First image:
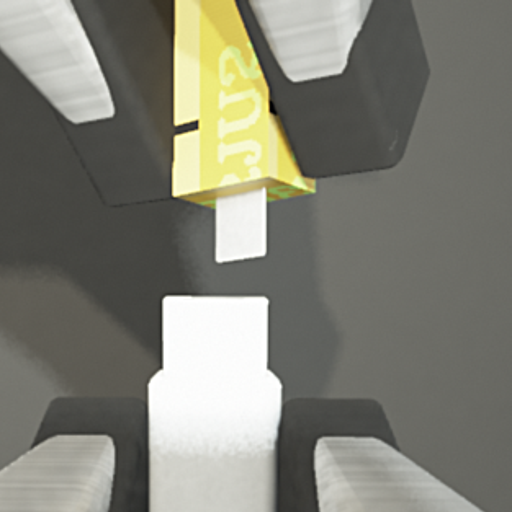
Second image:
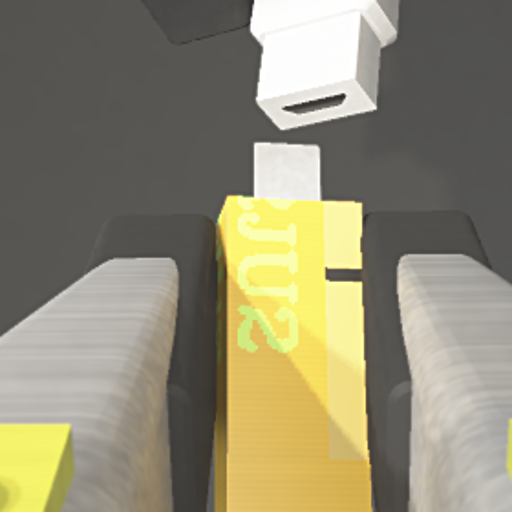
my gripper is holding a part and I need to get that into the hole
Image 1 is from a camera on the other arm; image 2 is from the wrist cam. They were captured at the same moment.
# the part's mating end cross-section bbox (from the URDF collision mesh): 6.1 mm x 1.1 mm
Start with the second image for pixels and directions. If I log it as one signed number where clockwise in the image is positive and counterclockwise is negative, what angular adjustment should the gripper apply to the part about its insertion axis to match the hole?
-39°

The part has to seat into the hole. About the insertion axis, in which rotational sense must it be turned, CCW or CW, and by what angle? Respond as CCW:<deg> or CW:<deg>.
CCW:39

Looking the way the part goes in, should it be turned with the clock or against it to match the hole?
Against it

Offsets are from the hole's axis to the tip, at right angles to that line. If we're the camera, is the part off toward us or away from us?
away from us

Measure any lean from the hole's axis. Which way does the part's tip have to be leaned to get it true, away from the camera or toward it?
Away

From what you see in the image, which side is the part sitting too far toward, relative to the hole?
The left

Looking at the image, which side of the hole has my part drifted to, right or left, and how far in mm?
Left, 2.4 mm

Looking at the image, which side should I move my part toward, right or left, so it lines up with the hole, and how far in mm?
Right, 2.4 mm

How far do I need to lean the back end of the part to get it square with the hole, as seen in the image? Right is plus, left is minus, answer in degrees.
-7°

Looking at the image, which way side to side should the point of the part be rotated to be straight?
Right

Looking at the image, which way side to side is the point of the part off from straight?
Left
